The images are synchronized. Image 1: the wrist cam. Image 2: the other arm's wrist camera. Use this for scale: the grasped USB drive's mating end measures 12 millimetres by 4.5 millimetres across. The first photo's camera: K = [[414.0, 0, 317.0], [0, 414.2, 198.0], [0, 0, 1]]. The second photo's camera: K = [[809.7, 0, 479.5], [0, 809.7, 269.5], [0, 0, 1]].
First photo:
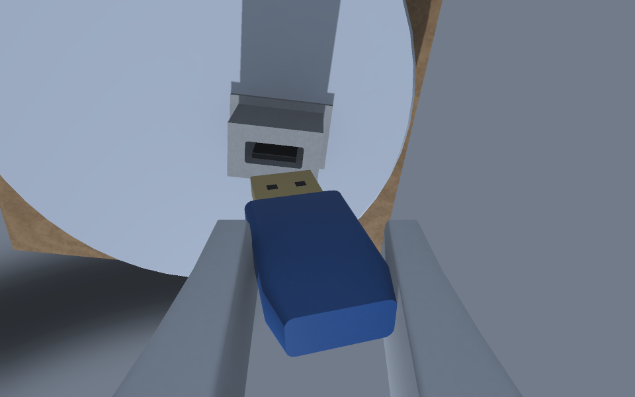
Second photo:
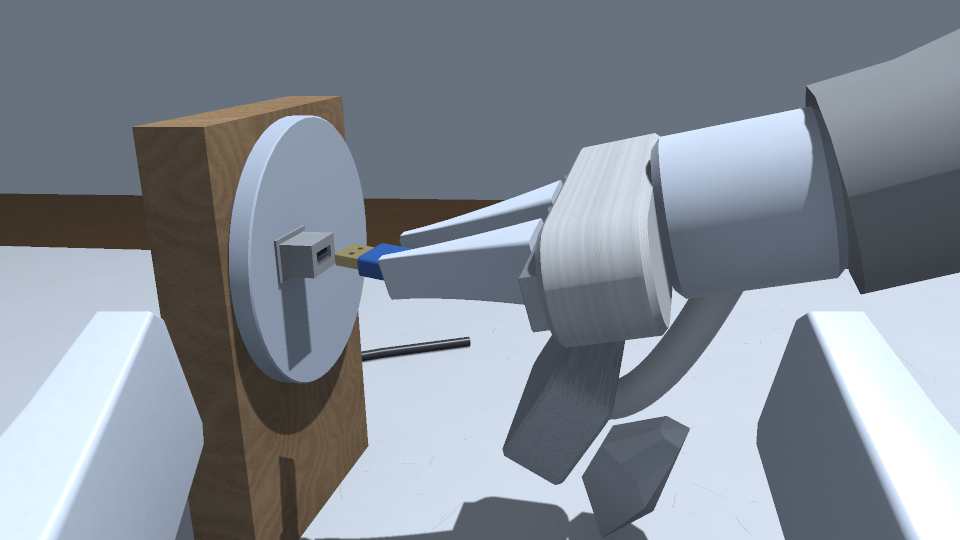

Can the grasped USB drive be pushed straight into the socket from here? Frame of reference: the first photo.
Not yet. Swing the grasped USB drive's back end 15° to the left and 5° away from the viewer, pivoting on its leading end. Turn it 7° clockwise, as seen from its back end. Move the grasped USB drive 2.7 mm to the left and 1.1 mm toward the viewer. Then guide it straight in.
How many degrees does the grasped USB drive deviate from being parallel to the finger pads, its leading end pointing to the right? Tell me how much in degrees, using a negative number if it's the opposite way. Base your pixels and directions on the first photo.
-15
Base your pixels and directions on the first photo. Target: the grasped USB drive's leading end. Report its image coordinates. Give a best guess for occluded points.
(281, 182)
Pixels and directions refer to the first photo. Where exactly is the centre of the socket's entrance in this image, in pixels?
(273, 155)
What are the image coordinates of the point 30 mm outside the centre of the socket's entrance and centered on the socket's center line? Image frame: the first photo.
(254, 234)
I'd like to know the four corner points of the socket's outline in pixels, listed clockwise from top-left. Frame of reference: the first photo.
(245, 141), (304, 147), (301, 168), (244, 162)
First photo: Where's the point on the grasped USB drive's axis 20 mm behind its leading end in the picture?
(304, 238)
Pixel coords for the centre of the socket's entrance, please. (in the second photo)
(324, 255)
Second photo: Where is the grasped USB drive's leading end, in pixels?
(344, 254)
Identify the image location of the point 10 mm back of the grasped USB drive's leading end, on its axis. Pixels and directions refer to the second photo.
(366, 258)
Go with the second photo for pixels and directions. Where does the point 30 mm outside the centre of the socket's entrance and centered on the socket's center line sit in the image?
(398, 258)
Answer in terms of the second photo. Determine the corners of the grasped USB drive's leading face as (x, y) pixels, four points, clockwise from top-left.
(333, 254), (353, 243), (354, 254), (335, 265)
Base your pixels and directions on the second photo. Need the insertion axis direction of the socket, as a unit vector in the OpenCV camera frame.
[-0.97, -0.04, 0.23]
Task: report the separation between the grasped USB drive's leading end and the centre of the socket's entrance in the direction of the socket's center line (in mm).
9.6
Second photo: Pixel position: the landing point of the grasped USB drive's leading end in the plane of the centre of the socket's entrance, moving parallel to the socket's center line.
(321, 253)
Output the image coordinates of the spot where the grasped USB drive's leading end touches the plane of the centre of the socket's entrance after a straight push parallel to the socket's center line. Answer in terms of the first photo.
(285, 162)
